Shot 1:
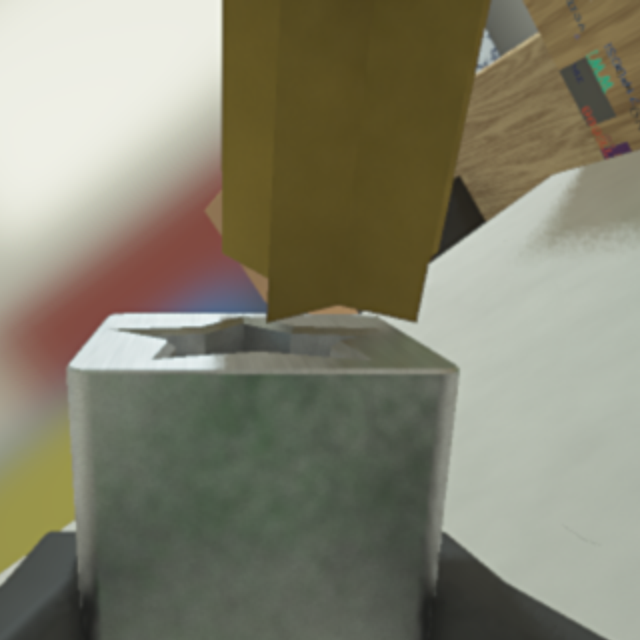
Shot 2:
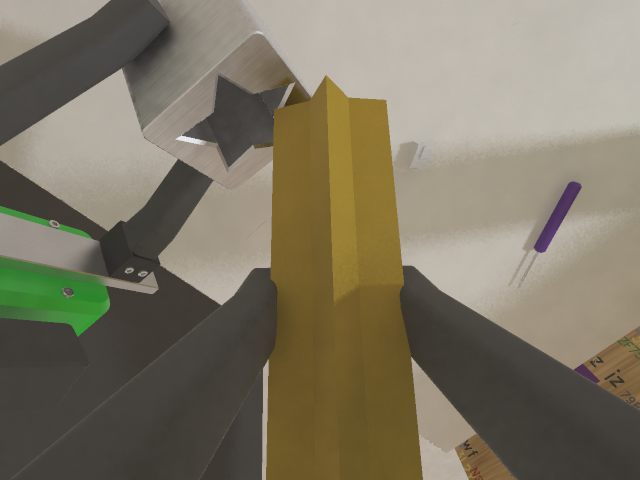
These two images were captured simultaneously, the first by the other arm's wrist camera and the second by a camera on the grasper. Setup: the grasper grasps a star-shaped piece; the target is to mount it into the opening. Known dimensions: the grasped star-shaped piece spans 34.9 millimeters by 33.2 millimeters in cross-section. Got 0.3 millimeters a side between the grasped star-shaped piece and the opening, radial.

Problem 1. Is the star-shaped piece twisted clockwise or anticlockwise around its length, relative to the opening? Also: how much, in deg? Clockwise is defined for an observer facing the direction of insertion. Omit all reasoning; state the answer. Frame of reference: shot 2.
2 degrees clockwise

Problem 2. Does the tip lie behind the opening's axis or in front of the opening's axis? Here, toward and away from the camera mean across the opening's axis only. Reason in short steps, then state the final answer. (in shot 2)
Shot 2: tip at (330, 116), opening at (243, 125)
Shot 1: tip at (332, 270), opening at (251, 336)
Let g be the gap along the axis, d the offset away from shot 2's camera, and s the offset to the right in shot 2
s ≈ 25.5 mm
In shot 2 it looks 9.1 mm out along the axis: 0.69 g + 0.72 d - 0.11 s = 9.1
In shot 1 it looks 10.3 mm out along the axis: 0.99 g - 0.01 d + 0.15 s = 10.3
Solving: g = 6.6 mm, d = 10.2 mm
=> behind

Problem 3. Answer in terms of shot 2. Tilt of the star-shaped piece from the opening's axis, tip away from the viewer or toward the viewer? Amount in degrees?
3 degrees toward
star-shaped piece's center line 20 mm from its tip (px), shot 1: (346, 141)
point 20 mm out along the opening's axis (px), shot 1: (255, 172)
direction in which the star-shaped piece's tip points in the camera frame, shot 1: [0.02, 0.71, 0.71]
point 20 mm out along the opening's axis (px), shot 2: (265, 170)
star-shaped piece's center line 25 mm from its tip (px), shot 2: (333, 185)
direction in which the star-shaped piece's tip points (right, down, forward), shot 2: [-0.02, -0.94, 0.33]
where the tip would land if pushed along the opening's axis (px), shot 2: (322, 103)
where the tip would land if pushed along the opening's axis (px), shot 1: (329, 313)
